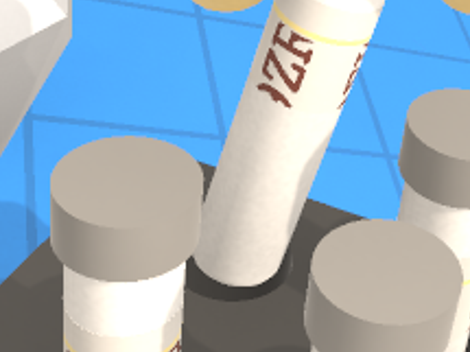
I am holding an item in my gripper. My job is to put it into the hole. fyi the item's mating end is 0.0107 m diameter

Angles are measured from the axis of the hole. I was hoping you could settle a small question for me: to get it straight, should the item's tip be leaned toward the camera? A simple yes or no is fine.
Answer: No
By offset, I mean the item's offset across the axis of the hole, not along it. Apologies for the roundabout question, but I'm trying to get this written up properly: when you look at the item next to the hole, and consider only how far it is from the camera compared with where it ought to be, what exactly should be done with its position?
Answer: Move it farther from the camera
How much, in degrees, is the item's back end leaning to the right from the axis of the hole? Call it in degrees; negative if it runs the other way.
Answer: 11.6
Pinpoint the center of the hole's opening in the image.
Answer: x=232, y=258
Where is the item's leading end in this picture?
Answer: x=233, y=257
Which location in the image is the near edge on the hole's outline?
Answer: x=228, y=301
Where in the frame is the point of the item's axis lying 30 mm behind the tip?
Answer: x=312, y=46
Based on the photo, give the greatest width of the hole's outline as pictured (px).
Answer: 123 px
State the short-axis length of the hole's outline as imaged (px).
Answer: 82 px
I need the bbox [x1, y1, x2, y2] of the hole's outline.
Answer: [170, 218, 293, 301]
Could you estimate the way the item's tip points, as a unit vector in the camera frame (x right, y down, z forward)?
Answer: [-0.37, 0.83, 0.41]
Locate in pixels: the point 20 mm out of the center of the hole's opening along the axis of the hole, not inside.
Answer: x=245, y=121
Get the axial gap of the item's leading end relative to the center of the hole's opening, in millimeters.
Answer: 1.1 mm
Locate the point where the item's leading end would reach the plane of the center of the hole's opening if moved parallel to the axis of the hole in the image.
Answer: x=233, y=265
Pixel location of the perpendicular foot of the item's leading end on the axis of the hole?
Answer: x=233, y=251
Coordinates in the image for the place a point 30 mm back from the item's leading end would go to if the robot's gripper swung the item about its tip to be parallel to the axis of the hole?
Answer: x=255, y=40
